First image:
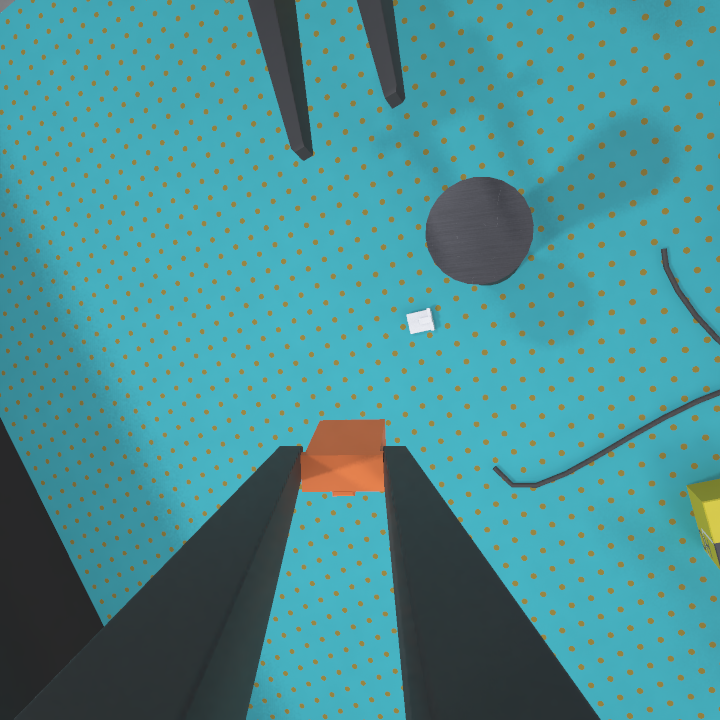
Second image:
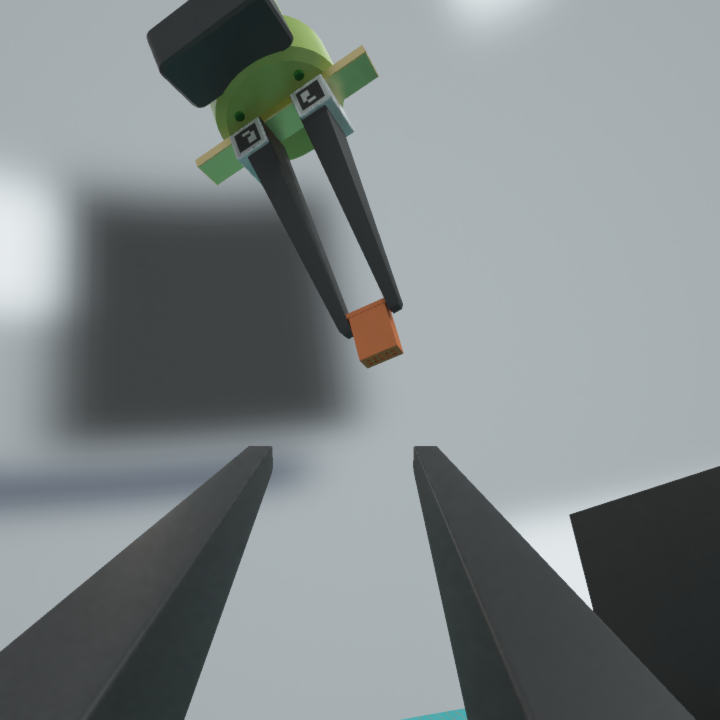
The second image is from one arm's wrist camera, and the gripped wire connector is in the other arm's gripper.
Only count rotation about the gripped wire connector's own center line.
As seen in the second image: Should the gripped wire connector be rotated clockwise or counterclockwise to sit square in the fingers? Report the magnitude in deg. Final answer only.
Counterclockwise, 3°
